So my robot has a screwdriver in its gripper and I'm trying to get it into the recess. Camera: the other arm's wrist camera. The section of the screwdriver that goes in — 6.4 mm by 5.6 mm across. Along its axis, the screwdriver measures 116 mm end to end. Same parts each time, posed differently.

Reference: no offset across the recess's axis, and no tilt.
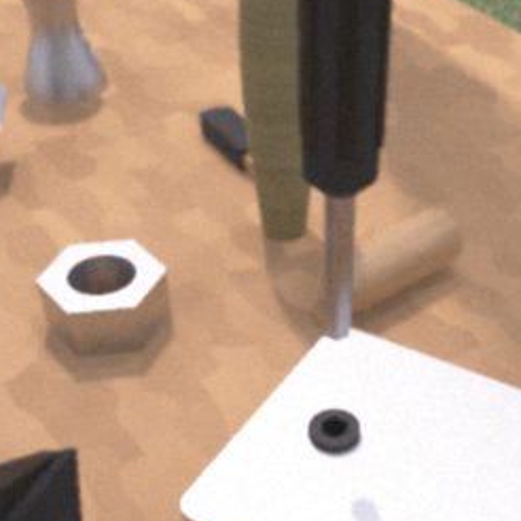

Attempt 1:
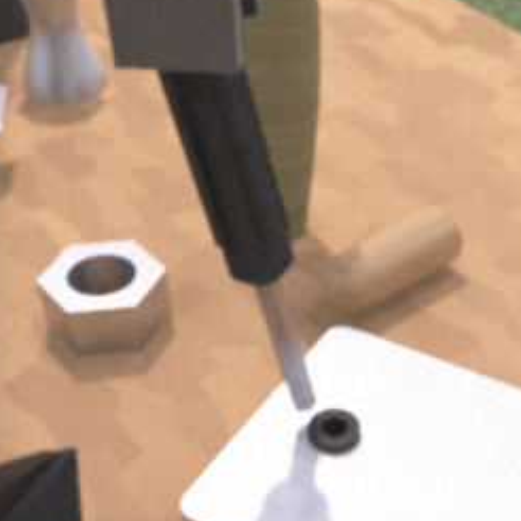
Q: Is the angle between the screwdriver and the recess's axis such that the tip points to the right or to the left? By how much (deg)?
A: Right, 14°
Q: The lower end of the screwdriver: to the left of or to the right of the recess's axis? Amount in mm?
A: Left, 7.0 mm

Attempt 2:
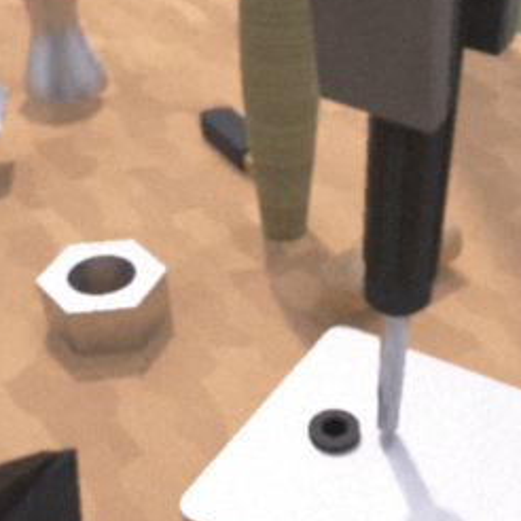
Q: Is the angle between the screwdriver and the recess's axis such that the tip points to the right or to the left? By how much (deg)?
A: 0°
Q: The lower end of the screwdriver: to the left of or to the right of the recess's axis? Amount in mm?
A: Right, 12.6 mm

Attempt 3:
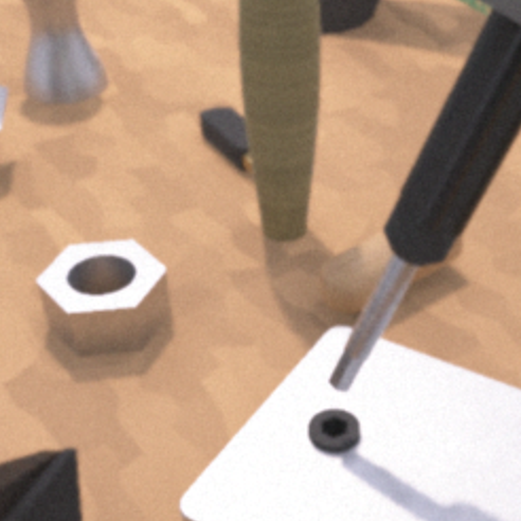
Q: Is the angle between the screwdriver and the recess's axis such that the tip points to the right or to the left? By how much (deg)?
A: Left, 23°
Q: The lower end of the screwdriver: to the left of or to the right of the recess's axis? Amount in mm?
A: Right, 0.7 mm

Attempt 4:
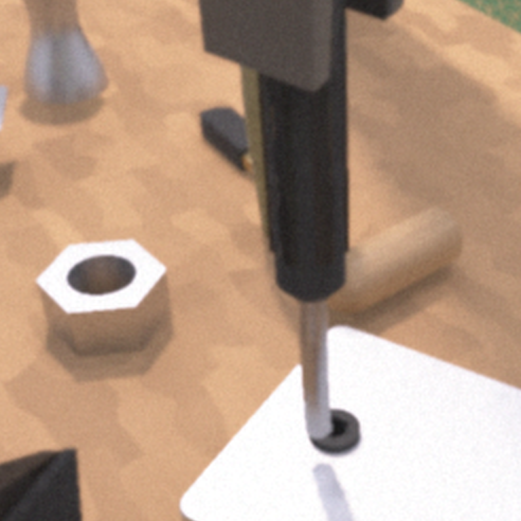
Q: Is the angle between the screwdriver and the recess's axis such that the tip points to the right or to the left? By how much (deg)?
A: Right, 2°
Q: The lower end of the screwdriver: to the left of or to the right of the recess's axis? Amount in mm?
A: Left, 4.0 mm

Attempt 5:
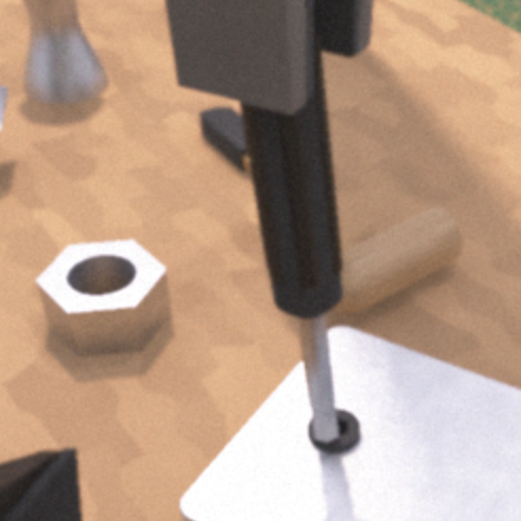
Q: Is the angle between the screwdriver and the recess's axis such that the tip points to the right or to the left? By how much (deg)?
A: Right, 6°
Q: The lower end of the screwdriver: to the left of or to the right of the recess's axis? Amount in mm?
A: Left, 1.8 mm

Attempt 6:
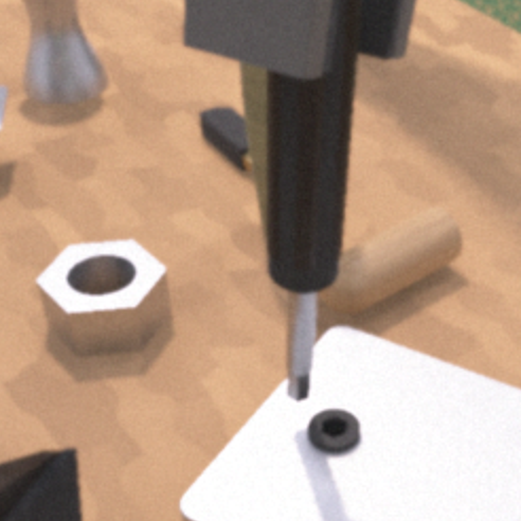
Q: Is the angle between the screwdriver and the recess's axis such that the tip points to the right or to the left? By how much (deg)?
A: Left, 2°
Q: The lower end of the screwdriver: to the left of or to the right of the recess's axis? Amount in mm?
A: Left, 8.6 mm

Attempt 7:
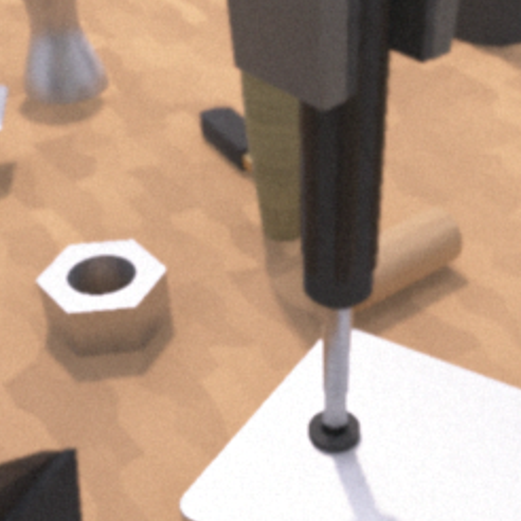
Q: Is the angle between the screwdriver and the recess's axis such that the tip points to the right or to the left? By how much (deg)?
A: 0°
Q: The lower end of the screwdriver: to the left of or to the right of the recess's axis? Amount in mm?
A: Right, 0.1 mm
